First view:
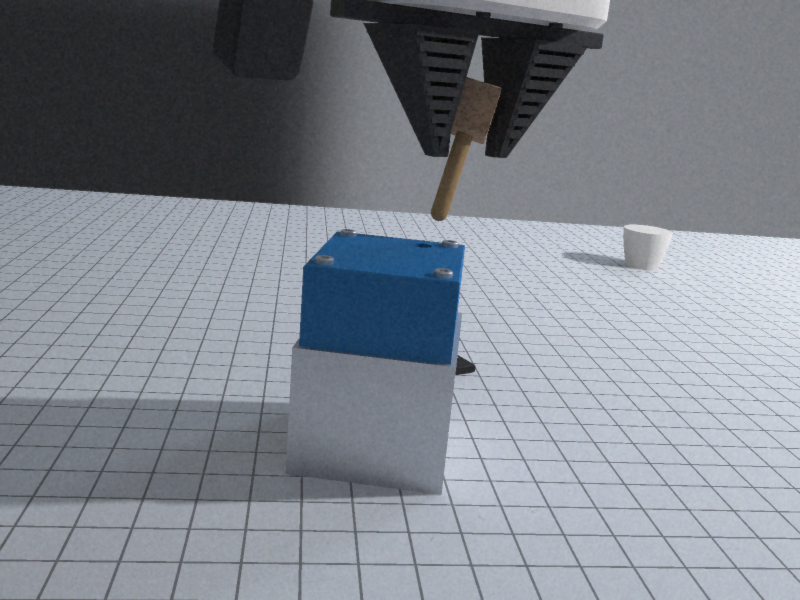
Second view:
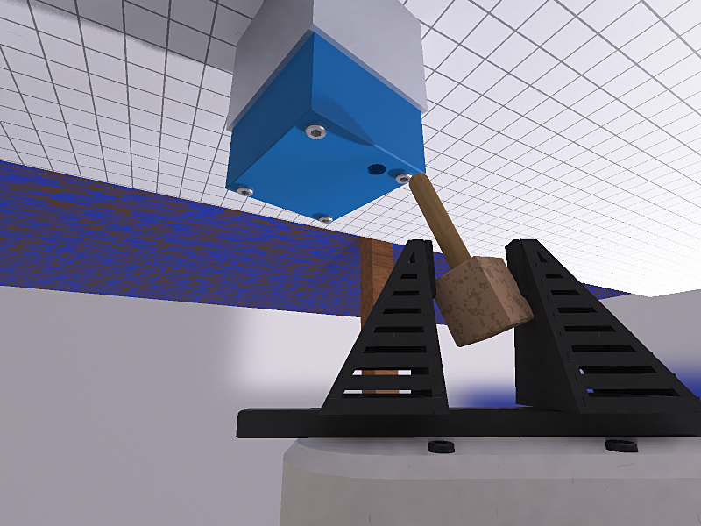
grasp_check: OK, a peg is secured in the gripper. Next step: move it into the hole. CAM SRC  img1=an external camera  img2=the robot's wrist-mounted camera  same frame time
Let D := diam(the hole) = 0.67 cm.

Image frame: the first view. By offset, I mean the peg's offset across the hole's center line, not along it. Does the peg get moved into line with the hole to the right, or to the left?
left
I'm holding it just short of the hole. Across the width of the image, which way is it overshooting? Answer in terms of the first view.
To the right.
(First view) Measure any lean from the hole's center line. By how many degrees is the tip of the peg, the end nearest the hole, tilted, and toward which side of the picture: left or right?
12.4° to the left
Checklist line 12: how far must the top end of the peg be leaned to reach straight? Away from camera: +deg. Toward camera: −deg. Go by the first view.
-16.1°
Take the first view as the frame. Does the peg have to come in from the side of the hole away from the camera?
Yes
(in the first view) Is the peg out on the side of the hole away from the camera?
Yes
